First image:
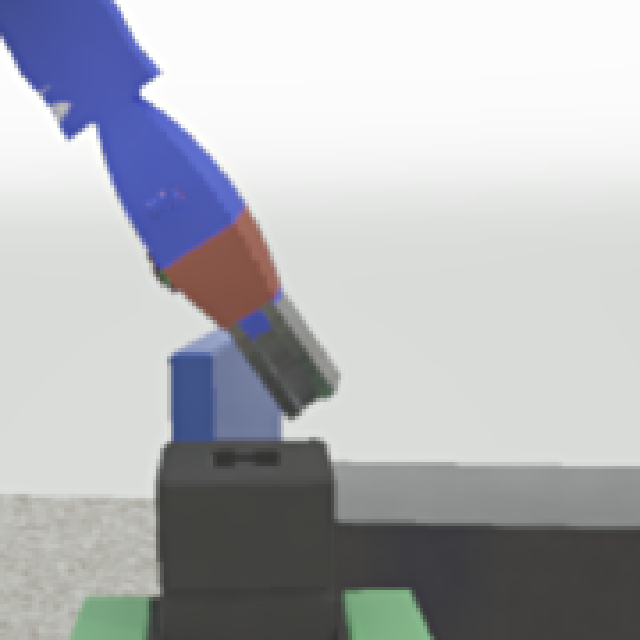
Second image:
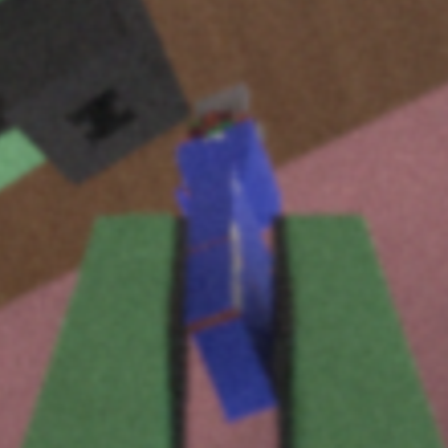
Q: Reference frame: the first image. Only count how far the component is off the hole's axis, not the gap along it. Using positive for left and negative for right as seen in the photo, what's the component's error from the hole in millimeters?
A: -6 mm

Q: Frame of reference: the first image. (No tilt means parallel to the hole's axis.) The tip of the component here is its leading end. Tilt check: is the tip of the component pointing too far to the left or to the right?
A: right

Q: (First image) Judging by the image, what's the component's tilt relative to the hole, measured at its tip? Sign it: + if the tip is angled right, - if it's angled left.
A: 33°

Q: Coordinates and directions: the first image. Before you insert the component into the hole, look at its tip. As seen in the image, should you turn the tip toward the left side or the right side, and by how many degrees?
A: The left side, 33 degrees

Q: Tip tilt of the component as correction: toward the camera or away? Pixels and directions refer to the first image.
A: As correction, the tip should be tilted 2° toward the camera.

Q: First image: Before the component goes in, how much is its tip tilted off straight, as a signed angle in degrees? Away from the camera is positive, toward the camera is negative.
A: +2°

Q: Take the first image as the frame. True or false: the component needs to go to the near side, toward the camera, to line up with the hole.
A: True
